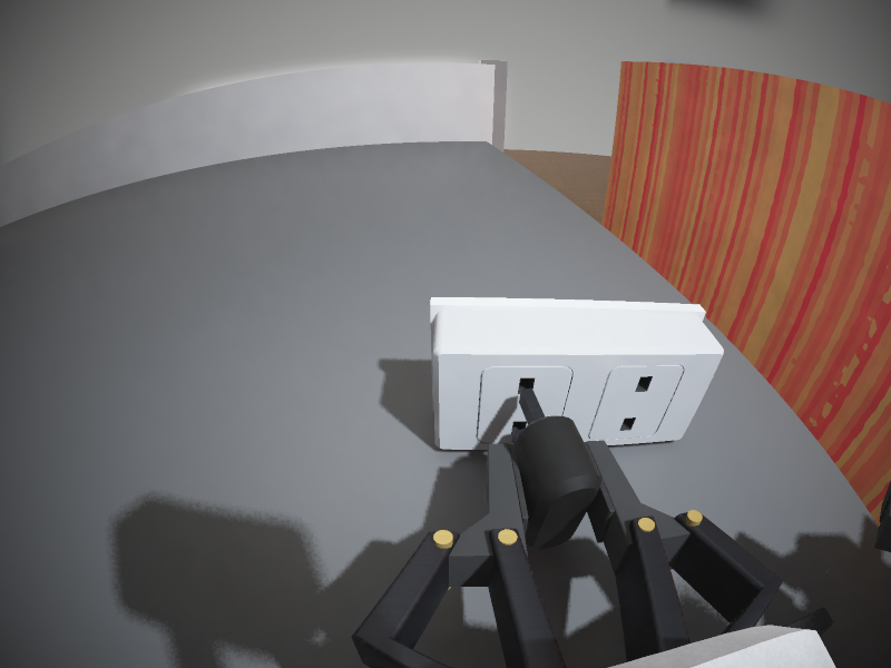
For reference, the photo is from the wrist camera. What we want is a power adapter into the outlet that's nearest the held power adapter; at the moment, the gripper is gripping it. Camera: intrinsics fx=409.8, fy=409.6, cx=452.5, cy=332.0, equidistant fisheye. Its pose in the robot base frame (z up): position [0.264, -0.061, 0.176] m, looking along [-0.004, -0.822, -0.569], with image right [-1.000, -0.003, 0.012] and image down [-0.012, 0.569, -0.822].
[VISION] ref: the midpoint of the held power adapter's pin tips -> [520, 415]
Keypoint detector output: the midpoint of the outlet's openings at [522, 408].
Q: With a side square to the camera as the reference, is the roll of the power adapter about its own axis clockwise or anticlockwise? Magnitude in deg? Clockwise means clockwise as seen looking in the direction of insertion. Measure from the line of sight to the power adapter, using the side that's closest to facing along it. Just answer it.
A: 21 degrees clockwise
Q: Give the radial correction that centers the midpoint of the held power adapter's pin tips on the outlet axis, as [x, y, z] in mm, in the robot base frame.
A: [-0.9, 0.0, 0.5]
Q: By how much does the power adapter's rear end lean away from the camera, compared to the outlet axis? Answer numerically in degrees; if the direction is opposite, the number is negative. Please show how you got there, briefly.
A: If it were straight, the power adapter would be seen about 47° from end-on
It's seen about 53° from end-on
Its rear end leans 53 - 47 = 6° further from the camera, so its leading end points nearer to the camera
Answer: 6
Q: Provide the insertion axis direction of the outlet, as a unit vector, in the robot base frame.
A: [0.00, -1.00, 0.00]
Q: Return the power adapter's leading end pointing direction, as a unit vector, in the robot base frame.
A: [0.18, -0.98, 0.04]
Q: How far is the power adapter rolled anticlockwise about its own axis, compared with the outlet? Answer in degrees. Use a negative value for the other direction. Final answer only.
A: 0
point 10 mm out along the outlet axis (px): [525, 428]
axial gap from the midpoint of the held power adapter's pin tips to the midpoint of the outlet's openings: 3.1 mm
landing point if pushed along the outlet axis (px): [519, 409]
